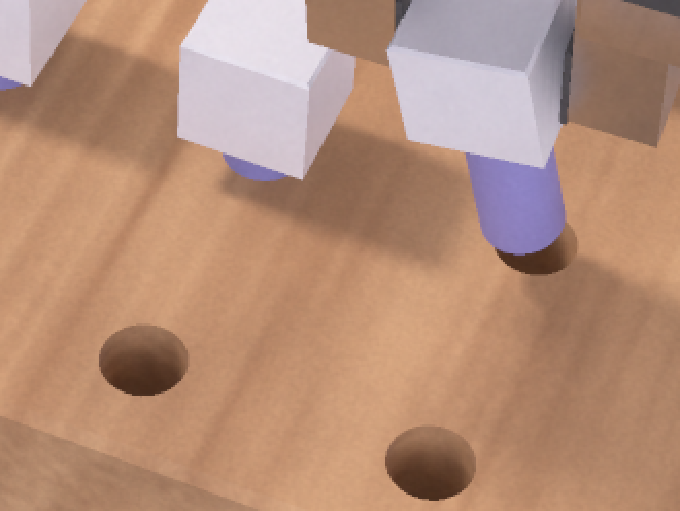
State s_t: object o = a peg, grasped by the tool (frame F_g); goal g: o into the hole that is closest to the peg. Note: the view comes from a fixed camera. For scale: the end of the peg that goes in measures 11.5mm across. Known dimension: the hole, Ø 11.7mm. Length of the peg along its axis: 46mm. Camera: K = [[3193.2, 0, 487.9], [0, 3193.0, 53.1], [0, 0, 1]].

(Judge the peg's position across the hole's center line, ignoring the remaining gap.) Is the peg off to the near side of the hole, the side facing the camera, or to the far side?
near
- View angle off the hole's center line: 40°
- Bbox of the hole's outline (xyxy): [492, 209, 577, 275]
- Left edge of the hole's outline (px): (493, 235)
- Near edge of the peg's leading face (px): (520, 251)
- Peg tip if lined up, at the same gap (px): (541, 204)
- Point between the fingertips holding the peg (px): (493, 66)
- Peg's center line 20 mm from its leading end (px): (506, 135)

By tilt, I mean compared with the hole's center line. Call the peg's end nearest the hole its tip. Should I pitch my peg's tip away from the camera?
No.

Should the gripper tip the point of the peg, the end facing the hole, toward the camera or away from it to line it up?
Toward the camera
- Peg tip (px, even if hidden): (524, 226)
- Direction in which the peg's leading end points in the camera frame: [0.12, 0.63, 0.77]
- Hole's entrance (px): (535, 241)
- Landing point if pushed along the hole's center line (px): (518, 263)
